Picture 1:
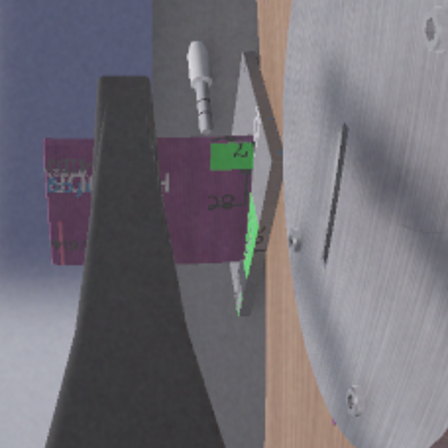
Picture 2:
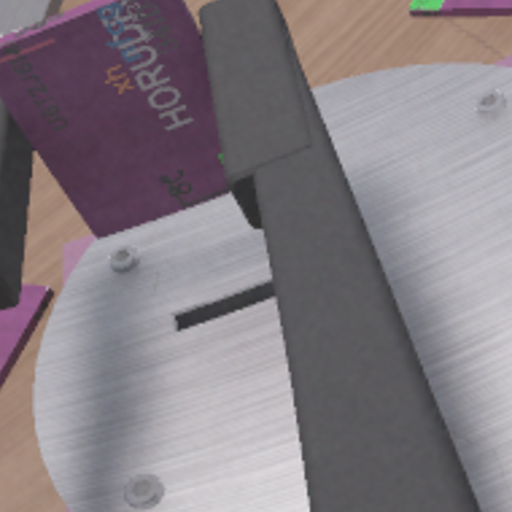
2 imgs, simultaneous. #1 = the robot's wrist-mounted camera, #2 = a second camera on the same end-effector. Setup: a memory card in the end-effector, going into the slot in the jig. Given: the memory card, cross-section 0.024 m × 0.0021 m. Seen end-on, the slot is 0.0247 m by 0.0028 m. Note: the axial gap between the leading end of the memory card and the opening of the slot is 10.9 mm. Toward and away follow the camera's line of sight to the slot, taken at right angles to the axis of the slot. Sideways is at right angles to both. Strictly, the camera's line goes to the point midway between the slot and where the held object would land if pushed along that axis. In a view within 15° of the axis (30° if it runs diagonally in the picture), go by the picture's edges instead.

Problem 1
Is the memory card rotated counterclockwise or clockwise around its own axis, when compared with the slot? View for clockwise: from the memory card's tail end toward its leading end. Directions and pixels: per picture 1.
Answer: Clockwise
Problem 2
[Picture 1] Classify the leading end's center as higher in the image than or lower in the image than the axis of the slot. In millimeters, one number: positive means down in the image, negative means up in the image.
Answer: -0.3
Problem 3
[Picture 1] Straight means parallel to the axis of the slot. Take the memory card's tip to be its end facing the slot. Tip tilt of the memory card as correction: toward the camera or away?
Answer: As correction, the tip should be tilted 2° away from the camera.
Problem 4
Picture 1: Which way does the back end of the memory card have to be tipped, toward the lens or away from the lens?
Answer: Toward the lens
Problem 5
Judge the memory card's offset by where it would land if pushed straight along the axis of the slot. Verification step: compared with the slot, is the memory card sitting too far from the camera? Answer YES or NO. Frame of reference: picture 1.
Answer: YES
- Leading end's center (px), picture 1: (249, 201)
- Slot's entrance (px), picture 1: (333, 198)
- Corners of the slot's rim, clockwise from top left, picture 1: (341, 120), (347, 129), (325, 268), (320, 257)
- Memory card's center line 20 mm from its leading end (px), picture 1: (123, 205)
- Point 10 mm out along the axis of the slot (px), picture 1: (268, 202)
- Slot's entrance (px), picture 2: (267, 288)
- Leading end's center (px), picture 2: (184, 205)
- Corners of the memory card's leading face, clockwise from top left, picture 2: (98, 229), (272, 166), (275, 176), (98, 240)
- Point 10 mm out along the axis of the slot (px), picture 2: (239, 241)
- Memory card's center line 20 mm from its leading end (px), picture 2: (115, 92)
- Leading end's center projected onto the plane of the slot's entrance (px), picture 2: (216, 256)
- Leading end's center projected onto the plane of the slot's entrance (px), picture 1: (314, 197)
